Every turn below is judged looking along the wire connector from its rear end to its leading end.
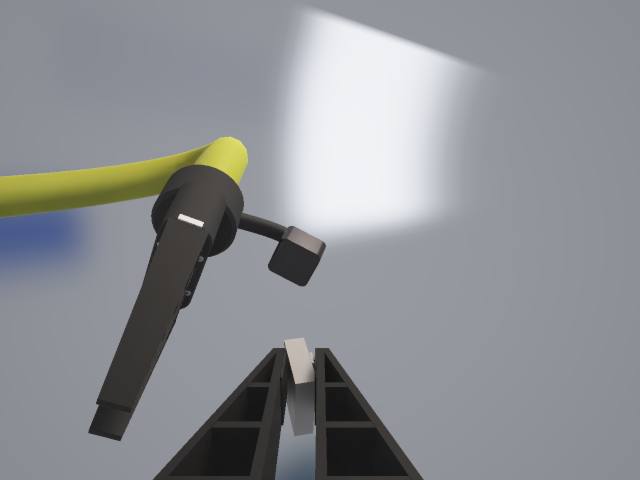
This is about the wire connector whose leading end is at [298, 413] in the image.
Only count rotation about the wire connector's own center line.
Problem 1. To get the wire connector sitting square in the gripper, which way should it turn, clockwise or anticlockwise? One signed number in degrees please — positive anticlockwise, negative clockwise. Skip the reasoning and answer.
-14
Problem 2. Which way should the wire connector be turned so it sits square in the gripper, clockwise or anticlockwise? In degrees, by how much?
14° clockwise
